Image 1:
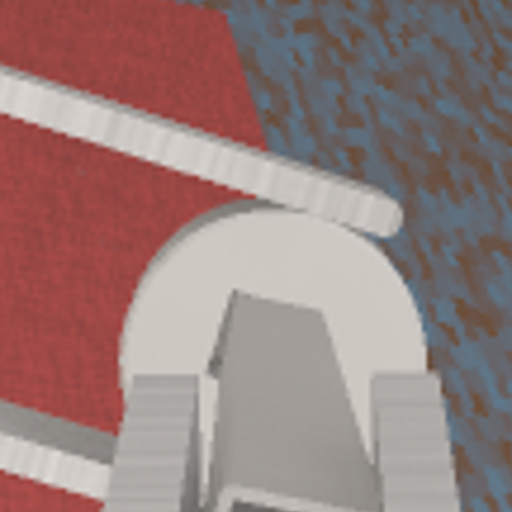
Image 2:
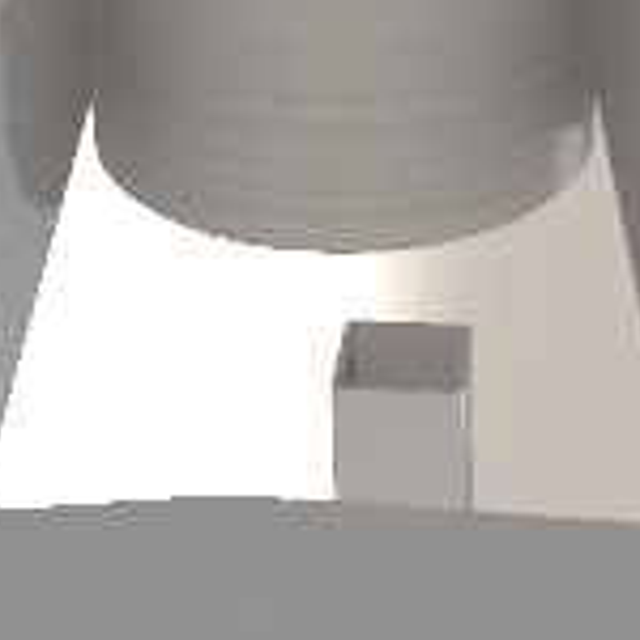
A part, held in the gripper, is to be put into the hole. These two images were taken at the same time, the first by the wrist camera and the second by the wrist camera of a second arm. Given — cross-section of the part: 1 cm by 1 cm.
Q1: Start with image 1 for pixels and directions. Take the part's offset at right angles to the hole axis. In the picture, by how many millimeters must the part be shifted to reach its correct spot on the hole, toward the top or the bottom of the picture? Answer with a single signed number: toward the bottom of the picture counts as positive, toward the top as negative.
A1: +2.4 mm
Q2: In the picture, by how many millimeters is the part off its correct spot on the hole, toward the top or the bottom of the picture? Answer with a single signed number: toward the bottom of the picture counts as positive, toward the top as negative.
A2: -2.4 mm
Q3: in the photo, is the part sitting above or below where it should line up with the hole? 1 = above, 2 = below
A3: 1
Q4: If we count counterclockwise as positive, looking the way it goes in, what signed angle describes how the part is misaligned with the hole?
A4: 6°
